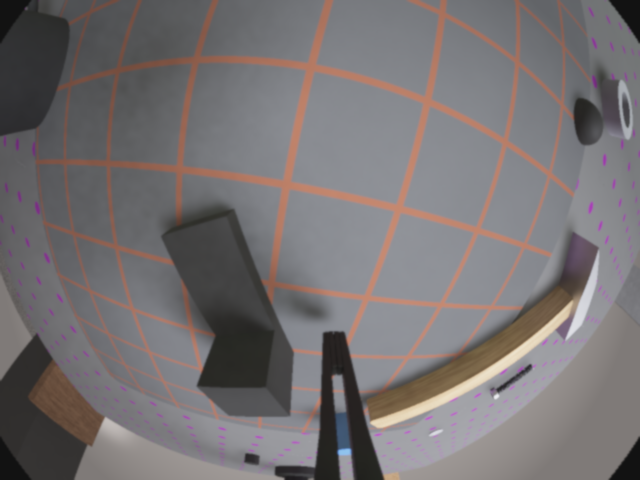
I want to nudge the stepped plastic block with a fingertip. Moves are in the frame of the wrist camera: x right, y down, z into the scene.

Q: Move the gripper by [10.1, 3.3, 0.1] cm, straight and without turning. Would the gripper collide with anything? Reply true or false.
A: false
